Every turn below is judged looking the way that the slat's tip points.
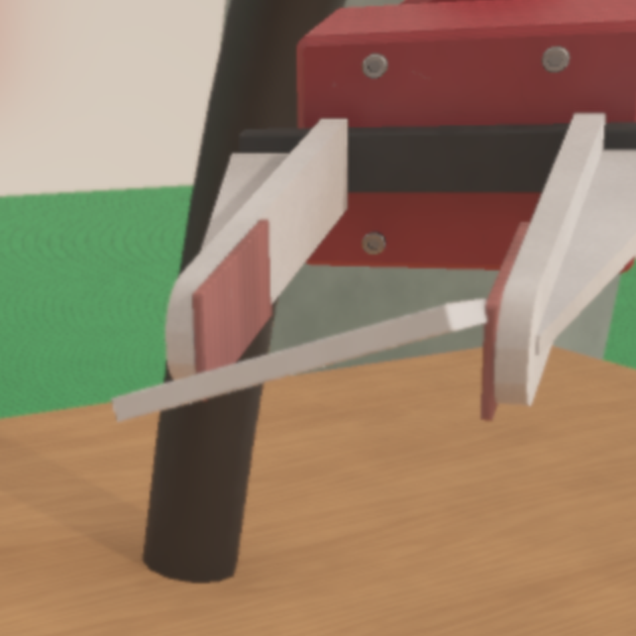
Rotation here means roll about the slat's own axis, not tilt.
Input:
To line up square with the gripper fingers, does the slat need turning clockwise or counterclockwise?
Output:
counterclockwise
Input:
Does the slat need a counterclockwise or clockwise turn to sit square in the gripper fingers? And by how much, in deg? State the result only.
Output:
19° counterclockwise
